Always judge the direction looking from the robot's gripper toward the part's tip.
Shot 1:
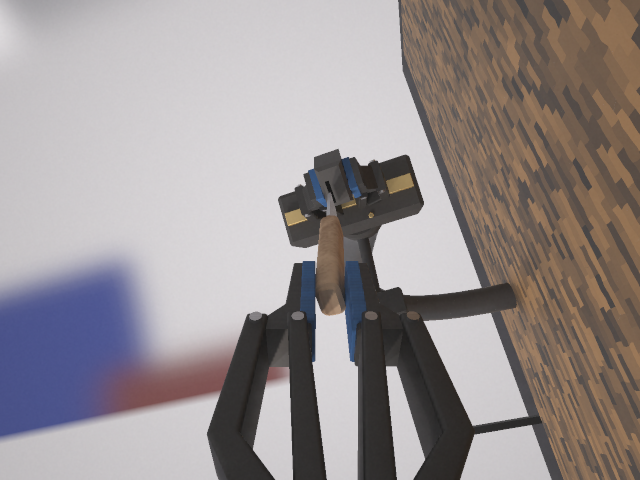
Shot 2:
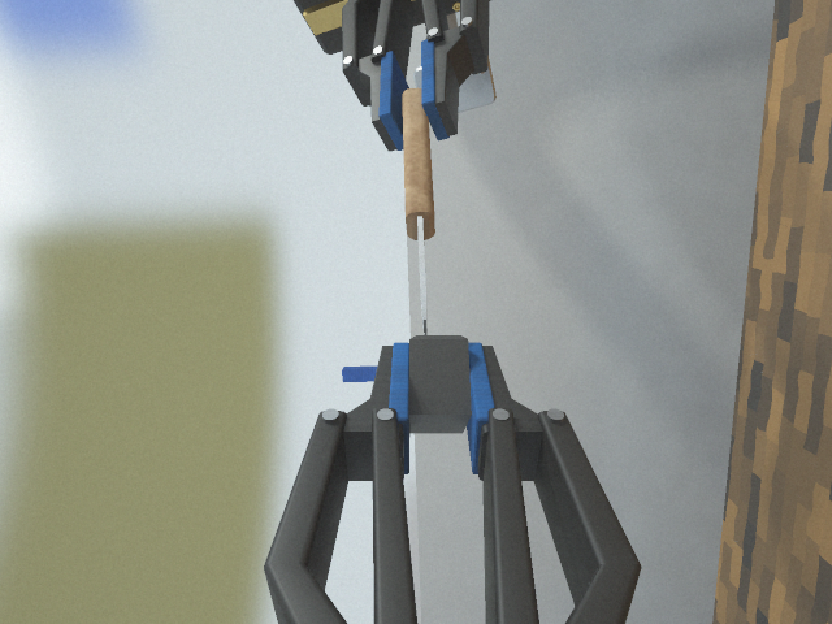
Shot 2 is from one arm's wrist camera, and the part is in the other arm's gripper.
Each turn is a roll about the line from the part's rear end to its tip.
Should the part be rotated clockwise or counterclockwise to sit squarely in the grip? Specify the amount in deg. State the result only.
17.0 degrees clockwise
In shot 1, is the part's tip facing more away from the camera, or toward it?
Away
